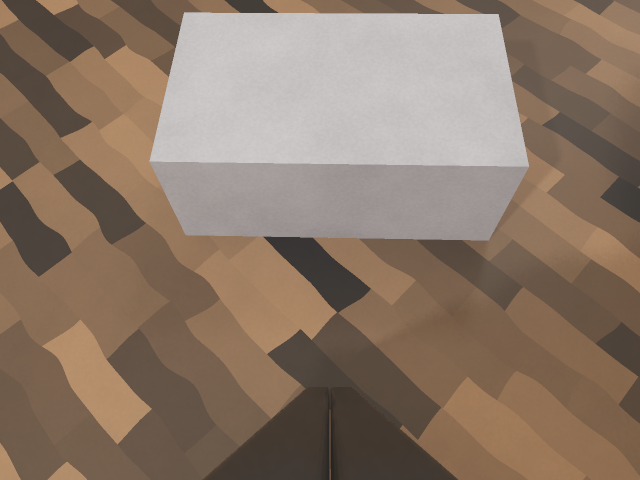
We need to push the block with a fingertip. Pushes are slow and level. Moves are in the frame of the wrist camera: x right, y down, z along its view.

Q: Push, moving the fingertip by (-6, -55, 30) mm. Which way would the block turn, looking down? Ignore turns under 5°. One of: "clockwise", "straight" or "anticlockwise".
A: clockwise
